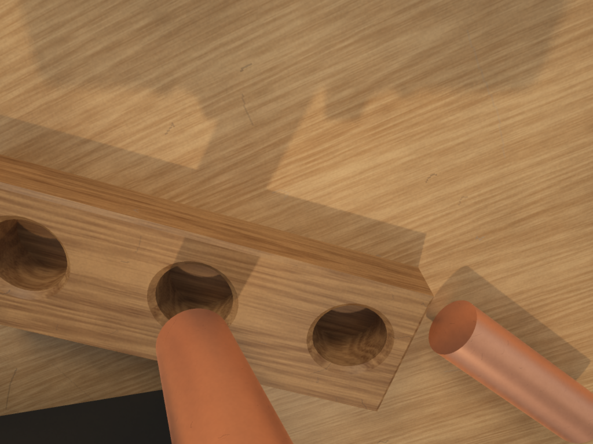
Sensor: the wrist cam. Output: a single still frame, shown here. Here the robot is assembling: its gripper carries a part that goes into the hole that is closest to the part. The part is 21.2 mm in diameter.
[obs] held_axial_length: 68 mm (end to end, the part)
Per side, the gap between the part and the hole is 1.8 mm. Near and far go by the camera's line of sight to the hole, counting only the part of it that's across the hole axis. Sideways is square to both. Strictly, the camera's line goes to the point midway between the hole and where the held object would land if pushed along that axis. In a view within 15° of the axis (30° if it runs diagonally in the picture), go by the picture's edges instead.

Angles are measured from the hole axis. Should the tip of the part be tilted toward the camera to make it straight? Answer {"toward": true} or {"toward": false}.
{"toward": true}
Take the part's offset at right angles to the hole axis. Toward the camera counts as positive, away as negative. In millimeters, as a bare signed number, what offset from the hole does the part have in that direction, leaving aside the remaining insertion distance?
-4
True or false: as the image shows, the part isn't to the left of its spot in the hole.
True
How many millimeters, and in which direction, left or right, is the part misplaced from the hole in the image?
5 mm, right
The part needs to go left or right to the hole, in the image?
Left
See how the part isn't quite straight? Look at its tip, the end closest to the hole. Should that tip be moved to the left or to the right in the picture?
Right
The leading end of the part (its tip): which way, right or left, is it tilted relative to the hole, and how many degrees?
Left, 18°
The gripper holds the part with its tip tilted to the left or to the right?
The tip is tilted to the left.
